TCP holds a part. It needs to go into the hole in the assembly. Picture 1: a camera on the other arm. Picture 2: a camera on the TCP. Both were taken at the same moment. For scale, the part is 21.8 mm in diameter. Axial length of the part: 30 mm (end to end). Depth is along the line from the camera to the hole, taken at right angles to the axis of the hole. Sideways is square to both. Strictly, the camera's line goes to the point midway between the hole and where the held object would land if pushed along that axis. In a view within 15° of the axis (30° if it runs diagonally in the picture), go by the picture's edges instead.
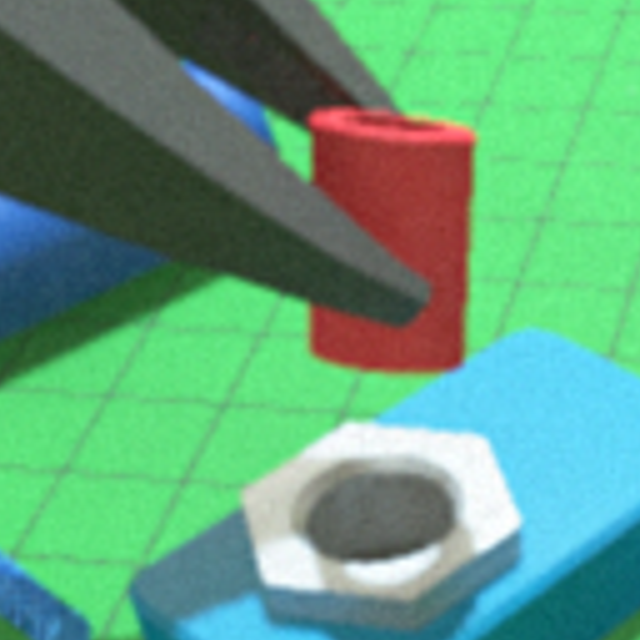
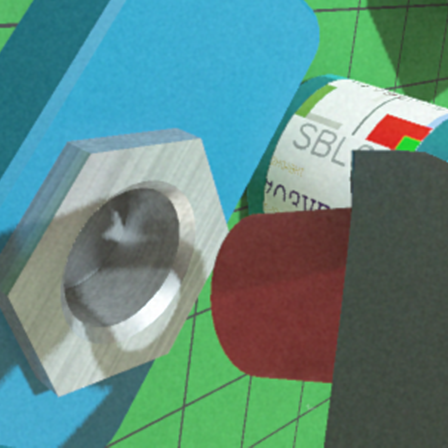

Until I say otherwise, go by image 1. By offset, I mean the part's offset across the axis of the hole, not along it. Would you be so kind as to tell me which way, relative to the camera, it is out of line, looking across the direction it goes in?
Away from the camera

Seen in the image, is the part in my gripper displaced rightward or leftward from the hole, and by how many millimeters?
Rightward, 5.3 mm

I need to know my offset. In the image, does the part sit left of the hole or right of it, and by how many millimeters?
Right of it, 5.3 mm

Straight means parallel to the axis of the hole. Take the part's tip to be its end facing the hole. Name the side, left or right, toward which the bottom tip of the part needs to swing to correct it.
right

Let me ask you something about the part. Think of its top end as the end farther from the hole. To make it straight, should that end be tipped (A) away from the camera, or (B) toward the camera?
B

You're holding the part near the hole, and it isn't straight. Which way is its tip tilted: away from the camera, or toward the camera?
toward
